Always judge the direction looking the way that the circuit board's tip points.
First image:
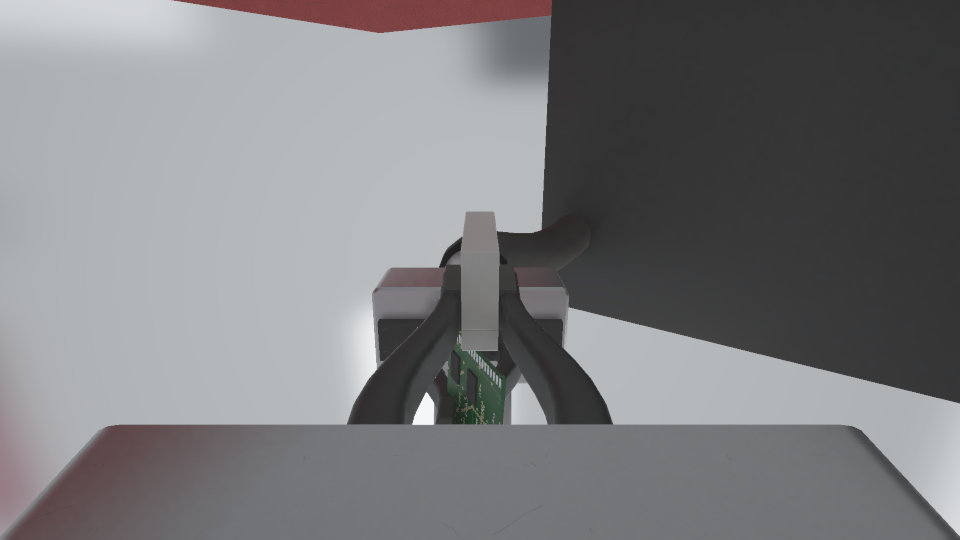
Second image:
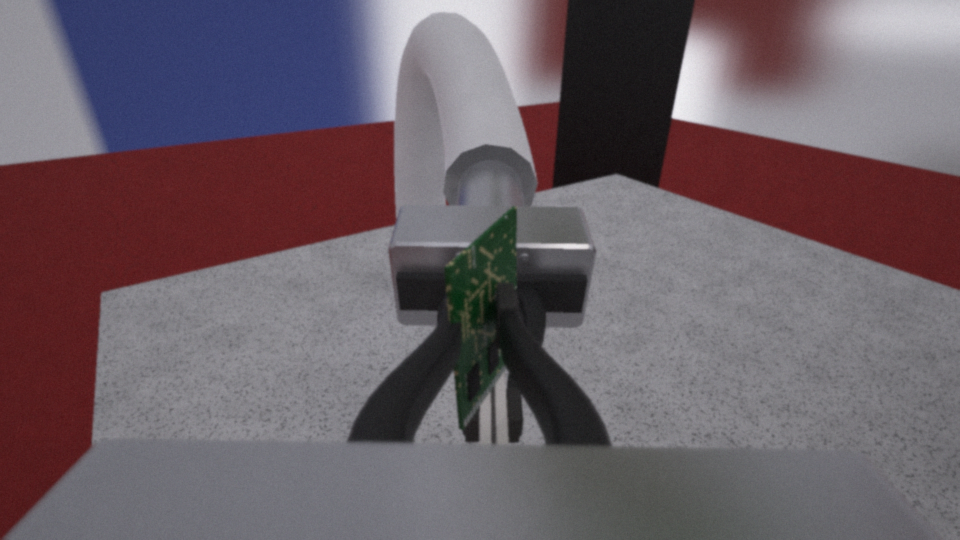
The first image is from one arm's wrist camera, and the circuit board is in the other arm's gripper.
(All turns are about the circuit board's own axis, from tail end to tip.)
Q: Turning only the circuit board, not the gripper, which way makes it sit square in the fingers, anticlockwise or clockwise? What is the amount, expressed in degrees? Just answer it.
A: 28.7 degrees anticlockwise
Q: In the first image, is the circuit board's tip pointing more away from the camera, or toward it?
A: Toward
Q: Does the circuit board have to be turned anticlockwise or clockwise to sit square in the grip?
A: Anticlockwise
